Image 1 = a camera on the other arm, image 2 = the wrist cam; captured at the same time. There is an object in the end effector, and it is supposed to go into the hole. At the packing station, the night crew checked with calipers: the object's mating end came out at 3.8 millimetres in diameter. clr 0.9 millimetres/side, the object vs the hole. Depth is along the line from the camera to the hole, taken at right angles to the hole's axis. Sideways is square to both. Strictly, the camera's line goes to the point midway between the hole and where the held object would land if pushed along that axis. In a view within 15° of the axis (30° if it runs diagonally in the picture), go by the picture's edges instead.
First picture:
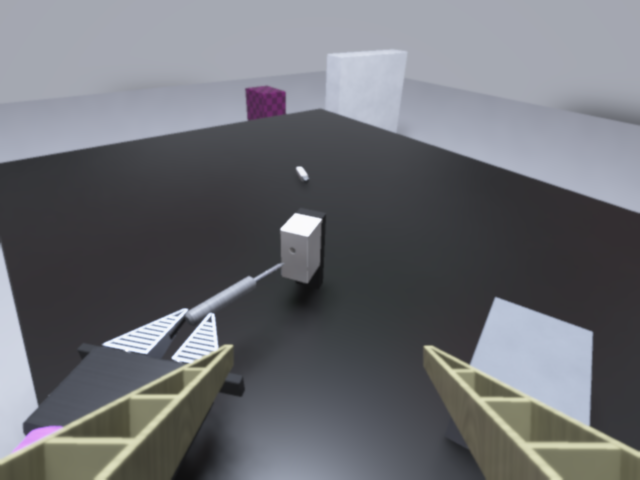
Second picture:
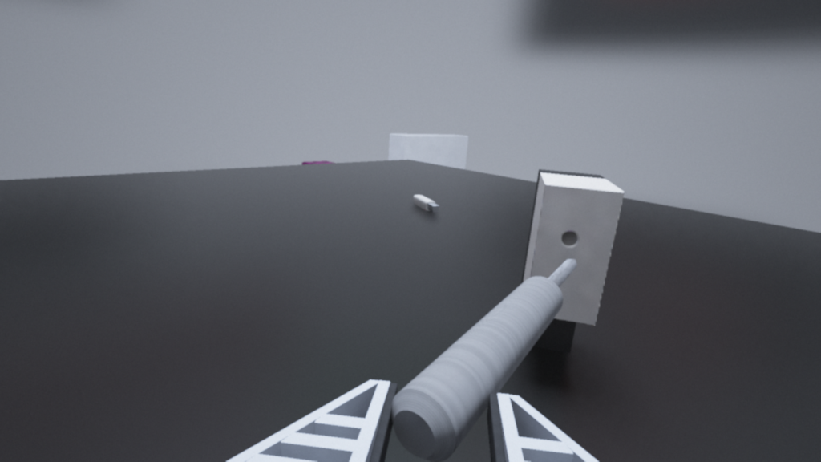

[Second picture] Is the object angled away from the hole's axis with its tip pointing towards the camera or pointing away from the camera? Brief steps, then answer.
Tip at x=574, y=260
50 mm back along its center line: x=522, y=316
If it were straight, that would be at x=606, y=337
The difference has a component of 37.2 px towards the camera
At about 4.3 px/mm, that's 37.2 / 4.3 = 8.7 mm
Its tail end leans asin(8.7 / 50) = 10° that way, so its tip points away from the camera
Answer: away
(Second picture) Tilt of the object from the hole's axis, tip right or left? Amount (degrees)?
right, 17°
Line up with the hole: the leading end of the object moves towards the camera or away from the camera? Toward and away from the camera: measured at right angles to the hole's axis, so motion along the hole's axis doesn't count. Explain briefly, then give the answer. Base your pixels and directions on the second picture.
The second picture: tip at x=574, y=260, hole at x=569, y=239
The first picture: tip at x=284, y=263, hole at x=292, y=250
Let g be the gap along the axis, d the offset away from the second picture's camera, and s the offset to the right in the second picture
s ≈ -1.1 mm
In the second picture it looks 7.0 mm out along the axis: 0.3 g + 0.95 d + 0.01 s = 7.0
In the first picture it looks 12.8 mm out along the axis: 0.66 g + 0.36 d - 0.66 s = 12.8
Solving: g = 17.2 mm, d = 1.9 mm
Answer: towards
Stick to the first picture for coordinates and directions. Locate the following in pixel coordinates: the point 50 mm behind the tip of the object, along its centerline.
x=238, y=290
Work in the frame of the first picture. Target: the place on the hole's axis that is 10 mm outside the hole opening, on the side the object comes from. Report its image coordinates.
x=287, y=256
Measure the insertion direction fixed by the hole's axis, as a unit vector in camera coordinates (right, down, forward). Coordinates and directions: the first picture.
[0.36, -0.49, 0.80]
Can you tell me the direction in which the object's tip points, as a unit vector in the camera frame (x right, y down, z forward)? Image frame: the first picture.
[0.65, -0.39, 0.65]
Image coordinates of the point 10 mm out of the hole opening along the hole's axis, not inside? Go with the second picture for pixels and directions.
x=573, y=247
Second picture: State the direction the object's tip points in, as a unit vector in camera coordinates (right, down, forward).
[0.56, -0.20, 0.80]
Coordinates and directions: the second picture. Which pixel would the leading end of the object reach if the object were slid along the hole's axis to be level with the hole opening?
x=568, y=244
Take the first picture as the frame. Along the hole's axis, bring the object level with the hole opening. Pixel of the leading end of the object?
x=292, y=252
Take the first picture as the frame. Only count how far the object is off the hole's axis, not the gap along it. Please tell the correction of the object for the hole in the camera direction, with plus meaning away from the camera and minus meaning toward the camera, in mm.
-1.9 mm
